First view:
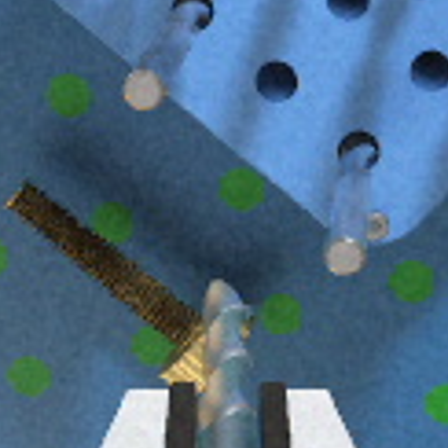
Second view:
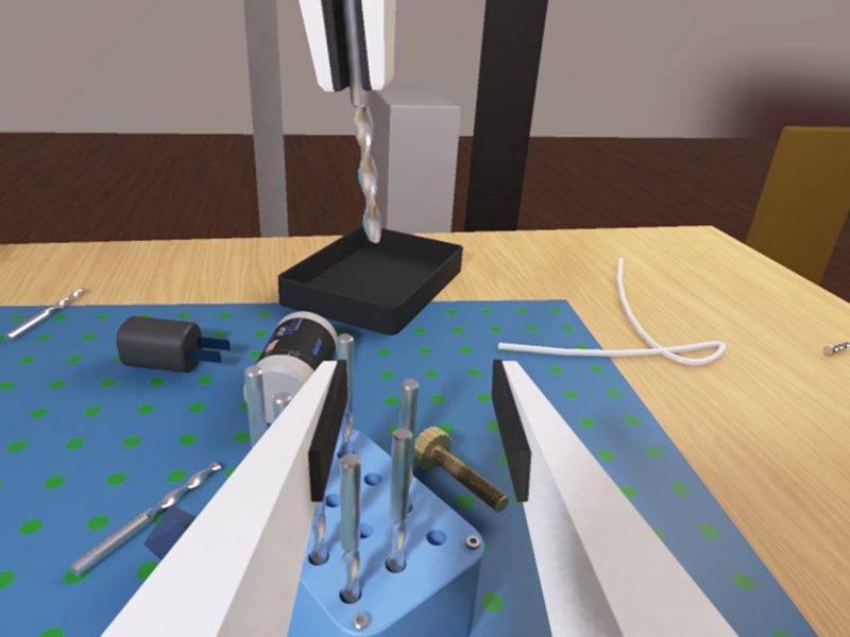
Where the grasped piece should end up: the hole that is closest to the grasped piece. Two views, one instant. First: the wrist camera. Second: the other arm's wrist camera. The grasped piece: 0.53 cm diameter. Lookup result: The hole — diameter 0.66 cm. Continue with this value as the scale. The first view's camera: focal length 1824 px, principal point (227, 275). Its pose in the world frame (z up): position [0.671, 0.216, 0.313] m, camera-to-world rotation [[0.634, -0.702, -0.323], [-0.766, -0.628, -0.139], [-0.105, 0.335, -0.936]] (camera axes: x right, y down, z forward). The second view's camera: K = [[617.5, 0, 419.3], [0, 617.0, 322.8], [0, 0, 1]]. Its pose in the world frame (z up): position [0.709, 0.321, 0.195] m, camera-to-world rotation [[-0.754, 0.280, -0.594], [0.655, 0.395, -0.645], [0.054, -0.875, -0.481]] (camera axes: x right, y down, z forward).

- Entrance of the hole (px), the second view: (372, 479)
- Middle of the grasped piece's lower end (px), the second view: (373, 239)
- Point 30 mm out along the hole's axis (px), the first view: (259, 132)
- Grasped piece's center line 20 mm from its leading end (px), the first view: (227, 369)
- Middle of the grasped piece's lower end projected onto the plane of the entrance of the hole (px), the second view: (369, 474)
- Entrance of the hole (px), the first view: (276, 81)

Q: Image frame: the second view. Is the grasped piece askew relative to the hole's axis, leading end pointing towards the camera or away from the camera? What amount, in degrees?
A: 1 degree towards
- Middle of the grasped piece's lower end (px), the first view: (227, 299)

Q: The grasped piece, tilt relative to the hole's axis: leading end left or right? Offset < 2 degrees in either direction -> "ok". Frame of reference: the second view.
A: Right
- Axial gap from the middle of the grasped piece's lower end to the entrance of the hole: 89.8 mm
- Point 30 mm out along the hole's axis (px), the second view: (374, 411)
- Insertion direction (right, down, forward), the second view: [-0.05, 0.88, 0.48]
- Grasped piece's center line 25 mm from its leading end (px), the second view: (365, 152)

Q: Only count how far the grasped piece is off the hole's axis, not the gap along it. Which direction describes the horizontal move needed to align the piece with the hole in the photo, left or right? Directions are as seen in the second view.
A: Right

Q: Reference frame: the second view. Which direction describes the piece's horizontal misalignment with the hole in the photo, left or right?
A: Left

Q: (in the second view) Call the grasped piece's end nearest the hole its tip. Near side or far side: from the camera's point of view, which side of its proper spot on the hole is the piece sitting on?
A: Far side

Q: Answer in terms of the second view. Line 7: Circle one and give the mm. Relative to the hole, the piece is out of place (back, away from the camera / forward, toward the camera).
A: Back, away from the camera, 2.7 mm
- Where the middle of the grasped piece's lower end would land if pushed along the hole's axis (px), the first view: (288, 96)
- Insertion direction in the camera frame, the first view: [0.10, -0.34, 0.94]
